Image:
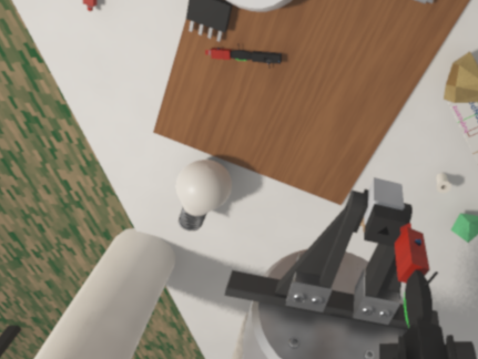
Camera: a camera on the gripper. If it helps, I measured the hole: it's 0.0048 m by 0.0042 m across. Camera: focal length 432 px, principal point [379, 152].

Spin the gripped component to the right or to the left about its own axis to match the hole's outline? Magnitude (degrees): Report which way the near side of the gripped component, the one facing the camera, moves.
Unclear from this view: probably between 17 degrees left and 13 degrees right. A closer look or another angle would help.

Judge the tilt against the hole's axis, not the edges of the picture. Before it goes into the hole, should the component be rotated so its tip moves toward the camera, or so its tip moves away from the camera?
It should be rotated so its tip moves toward the camera.

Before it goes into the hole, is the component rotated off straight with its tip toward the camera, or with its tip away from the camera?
It's rotated with its tip away from the camera.

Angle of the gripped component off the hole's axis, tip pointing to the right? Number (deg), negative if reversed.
-2

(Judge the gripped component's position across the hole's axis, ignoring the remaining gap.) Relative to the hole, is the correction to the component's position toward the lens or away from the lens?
Away from the lens

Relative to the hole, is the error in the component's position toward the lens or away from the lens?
Toward the lens
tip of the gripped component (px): [407, 227]
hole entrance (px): [384, 231]
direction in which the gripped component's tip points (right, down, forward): [-0.04, -0.51, 0.86]
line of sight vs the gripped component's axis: 41 degrees
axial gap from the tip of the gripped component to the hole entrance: 2.1 mm
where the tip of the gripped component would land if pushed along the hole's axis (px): [406, 223]
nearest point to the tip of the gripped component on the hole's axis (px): [384, 236]
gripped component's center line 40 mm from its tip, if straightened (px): [417, 330]
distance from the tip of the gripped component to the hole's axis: 8.9 mm
